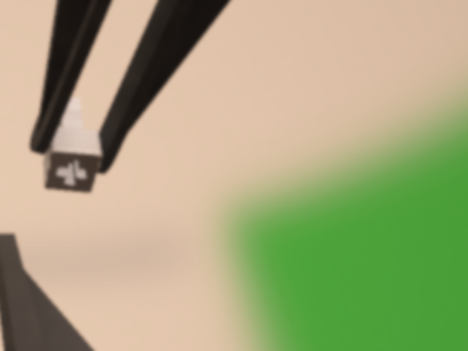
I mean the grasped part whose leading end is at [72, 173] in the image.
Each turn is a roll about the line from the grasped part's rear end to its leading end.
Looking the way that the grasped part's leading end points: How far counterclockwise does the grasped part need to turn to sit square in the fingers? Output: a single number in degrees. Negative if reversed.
15
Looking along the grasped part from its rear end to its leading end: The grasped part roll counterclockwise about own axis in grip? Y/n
No
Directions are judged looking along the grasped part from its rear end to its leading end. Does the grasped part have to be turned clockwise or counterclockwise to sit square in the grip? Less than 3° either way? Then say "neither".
Counterclockwise
